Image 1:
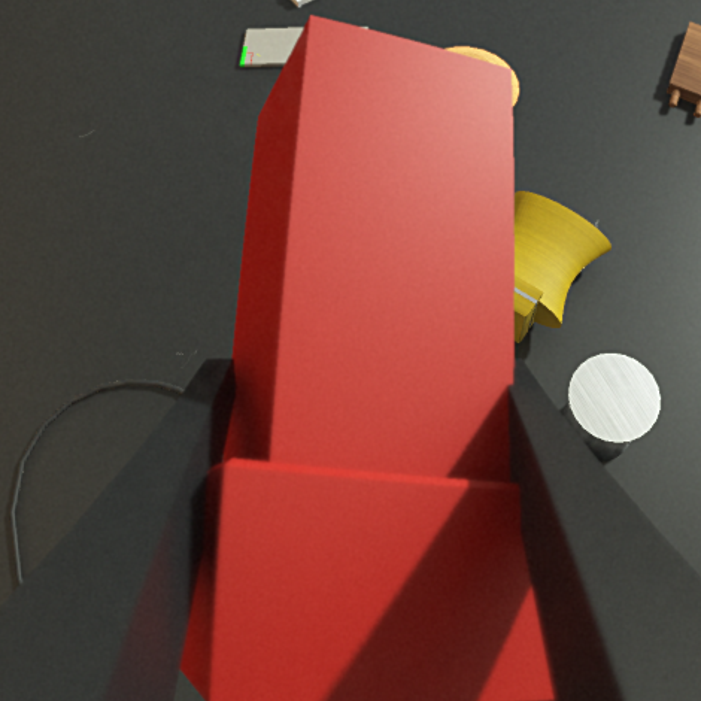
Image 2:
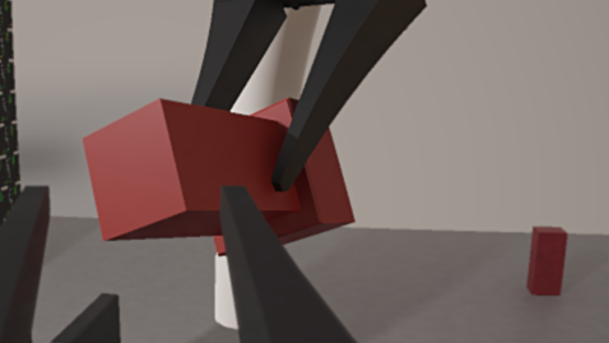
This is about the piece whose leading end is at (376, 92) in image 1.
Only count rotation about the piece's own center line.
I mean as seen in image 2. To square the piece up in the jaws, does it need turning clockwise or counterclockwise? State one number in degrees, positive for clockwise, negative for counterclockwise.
20

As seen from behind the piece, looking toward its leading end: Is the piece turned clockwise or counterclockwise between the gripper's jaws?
clockwise

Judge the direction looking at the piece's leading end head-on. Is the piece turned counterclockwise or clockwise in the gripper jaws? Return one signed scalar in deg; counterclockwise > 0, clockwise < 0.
20

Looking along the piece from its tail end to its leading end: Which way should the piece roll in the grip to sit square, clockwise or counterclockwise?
counterclockwise

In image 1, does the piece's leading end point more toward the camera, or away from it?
away
